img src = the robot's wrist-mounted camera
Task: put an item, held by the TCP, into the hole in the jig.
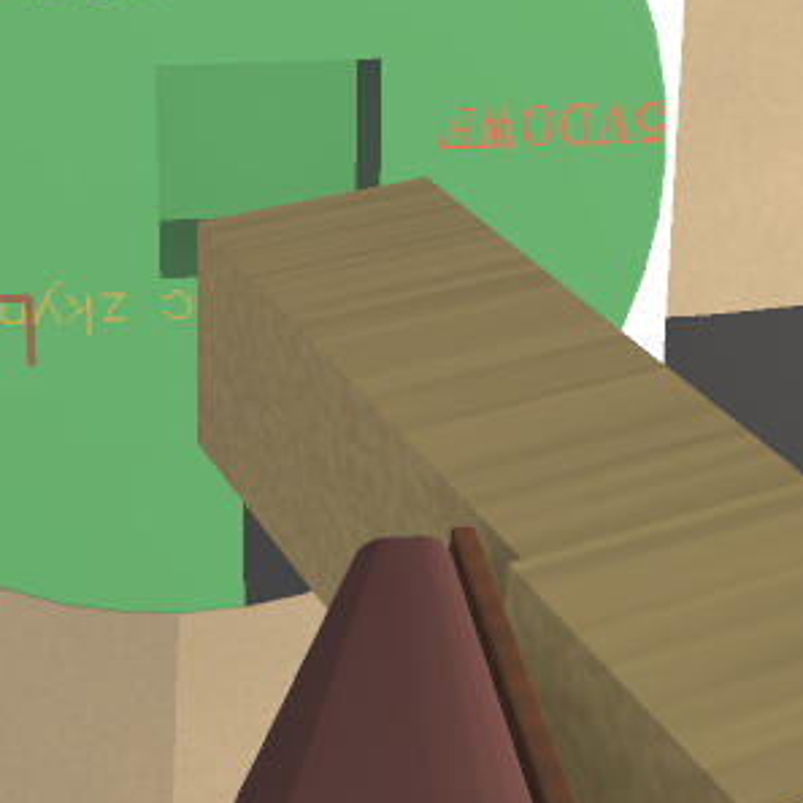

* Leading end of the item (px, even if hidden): (304, 303)
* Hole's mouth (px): (269, 170)
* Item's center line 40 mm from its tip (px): (722, 725)
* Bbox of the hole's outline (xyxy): [155, 58, 381, 278]
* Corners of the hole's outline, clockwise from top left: (155, 65), (381, 58), (379, 270), (160, 278)
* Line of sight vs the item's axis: 39°
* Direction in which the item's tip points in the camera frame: [-0.39, -0.38, 0.84]
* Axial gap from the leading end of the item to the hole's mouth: 23.1 mm
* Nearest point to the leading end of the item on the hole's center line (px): (304, 287)
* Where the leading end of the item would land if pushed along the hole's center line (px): (269, 183)

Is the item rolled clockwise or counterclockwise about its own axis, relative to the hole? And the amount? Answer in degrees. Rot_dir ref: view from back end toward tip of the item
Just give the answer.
Counterclockwise, 1°

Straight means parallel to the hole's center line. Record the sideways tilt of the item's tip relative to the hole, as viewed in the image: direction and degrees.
Left, 18°

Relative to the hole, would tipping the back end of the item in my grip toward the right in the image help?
No

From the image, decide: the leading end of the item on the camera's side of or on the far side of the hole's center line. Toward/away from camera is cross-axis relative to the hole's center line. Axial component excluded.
Far side

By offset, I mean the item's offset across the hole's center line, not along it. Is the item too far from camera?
Yes

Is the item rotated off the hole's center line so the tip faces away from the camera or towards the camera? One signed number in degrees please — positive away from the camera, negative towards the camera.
-13

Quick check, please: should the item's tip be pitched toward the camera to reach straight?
No
